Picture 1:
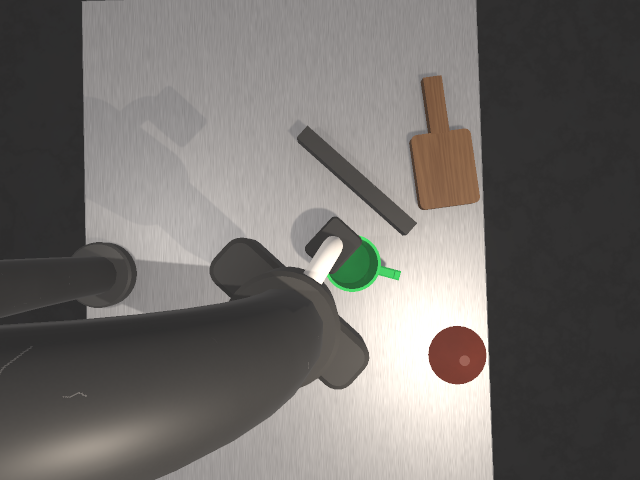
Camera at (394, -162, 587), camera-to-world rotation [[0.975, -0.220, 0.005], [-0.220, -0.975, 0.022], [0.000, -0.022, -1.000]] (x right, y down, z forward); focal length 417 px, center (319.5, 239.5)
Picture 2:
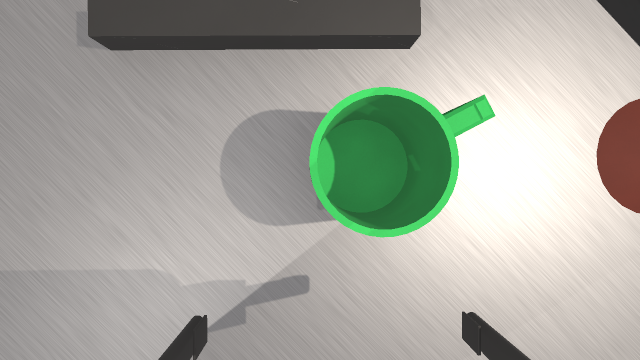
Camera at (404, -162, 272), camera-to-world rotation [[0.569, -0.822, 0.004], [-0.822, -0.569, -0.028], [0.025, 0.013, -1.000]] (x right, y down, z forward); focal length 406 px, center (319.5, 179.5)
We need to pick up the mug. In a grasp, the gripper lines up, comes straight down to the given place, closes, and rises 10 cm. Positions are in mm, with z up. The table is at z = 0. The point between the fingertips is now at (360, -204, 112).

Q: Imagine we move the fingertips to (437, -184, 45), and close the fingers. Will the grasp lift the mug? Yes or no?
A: Yes
